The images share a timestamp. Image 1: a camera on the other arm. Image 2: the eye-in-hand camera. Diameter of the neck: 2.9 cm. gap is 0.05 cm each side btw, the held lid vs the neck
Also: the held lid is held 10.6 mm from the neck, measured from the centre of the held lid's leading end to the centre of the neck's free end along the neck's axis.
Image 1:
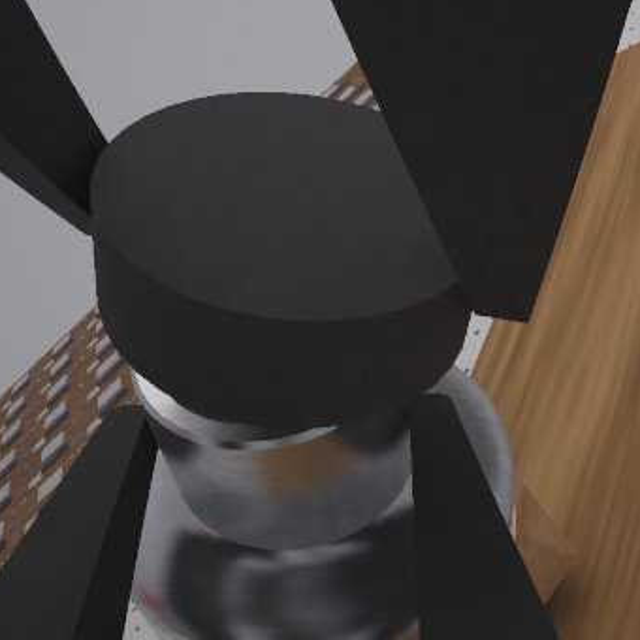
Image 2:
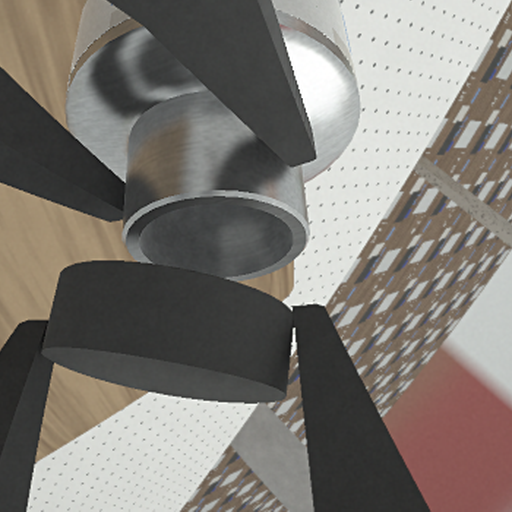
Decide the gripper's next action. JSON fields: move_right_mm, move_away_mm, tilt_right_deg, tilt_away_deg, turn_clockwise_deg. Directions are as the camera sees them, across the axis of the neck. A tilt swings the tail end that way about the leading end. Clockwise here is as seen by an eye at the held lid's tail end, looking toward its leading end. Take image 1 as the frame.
{"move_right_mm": -3.0, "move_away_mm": 5.7, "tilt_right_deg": -13, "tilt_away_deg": 1, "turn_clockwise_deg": 0}
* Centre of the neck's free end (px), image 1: (263, 337)
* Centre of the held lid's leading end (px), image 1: (283, 290)
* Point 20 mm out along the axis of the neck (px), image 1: (225, 179)
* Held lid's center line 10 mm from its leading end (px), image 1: (292, 200)
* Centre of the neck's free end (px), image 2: (216, 244)
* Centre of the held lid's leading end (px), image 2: (176, 302)
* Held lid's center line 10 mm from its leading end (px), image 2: (164, 369)
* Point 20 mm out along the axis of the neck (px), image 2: (221, 367)
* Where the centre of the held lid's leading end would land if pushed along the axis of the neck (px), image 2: (176, 238)
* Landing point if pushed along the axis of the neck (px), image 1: (301, 369)
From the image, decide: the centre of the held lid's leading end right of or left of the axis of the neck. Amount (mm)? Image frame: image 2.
6 mm left
